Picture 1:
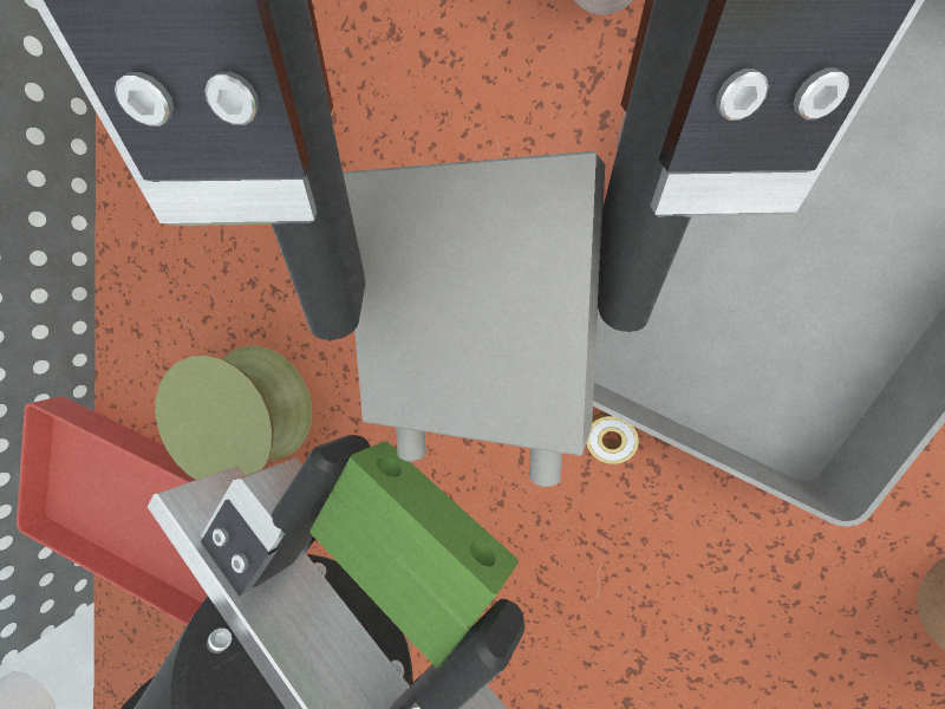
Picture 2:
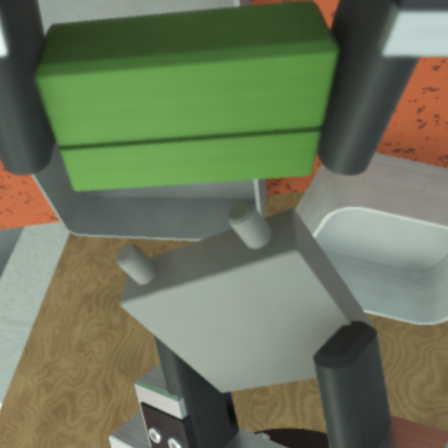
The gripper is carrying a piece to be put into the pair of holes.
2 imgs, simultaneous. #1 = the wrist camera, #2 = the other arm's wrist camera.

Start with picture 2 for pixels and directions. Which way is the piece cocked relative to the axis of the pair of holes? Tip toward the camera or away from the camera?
Away
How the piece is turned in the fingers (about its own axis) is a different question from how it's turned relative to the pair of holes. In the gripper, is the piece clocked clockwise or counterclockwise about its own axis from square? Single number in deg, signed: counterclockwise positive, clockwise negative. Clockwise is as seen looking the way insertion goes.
-24
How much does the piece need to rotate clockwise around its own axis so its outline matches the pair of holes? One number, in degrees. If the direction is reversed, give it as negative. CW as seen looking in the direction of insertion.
6
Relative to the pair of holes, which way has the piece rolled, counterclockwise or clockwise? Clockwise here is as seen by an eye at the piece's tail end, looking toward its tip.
Counterclockwise
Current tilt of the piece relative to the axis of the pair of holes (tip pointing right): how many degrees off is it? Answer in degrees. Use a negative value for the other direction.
-29
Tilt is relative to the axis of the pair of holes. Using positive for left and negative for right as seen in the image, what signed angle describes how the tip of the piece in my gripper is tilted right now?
29°
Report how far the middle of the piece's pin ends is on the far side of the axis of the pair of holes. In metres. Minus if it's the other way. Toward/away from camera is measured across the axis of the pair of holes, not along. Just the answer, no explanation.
-0.004
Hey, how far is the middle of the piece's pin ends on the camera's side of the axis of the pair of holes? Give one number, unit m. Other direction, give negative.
0.004
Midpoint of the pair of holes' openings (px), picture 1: (434, 508)
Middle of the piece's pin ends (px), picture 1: (474, 467)
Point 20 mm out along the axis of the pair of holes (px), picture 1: (481, 437)
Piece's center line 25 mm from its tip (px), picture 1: (472, 339)
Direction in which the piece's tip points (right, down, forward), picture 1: [0.02, 0.97, 0.25]
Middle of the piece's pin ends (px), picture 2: (177, 233)
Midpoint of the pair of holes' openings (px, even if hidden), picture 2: (188, 156)
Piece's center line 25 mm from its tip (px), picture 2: (239, 300)
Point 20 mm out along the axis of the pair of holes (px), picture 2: (193, 225)
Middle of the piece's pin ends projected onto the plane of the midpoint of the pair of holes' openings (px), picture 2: (171, 175)
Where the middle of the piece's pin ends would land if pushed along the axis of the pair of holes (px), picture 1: (434, 527)
